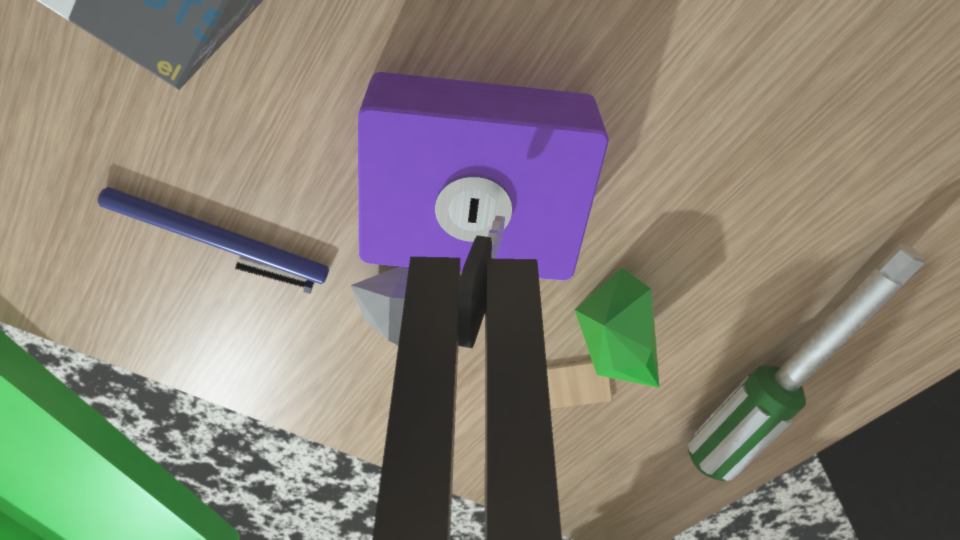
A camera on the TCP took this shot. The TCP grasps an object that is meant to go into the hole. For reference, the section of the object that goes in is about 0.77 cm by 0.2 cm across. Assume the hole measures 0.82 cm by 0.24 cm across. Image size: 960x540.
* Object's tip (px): [501, 219]
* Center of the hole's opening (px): [473, 210]
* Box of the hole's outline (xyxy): [467, 197, 479, 223]
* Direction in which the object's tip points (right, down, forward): [0.22, -0.57, 0.79]
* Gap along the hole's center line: 8 mm

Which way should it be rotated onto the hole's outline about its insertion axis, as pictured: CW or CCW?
CW

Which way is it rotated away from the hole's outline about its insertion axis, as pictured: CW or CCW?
CCW

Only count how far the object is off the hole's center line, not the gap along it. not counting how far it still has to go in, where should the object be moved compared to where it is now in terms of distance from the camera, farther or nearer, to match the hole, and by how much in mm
farther, 2 mm

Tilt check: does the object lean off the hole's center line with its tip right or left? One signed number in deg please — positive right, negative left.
12

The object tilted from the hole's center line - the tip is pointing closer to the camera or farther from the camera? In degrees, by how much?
Farther, 3°

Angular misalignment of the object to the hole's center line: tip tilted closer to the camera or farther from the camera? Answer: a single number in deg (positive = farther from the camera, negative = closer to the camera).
3
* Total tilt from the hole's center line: 13°
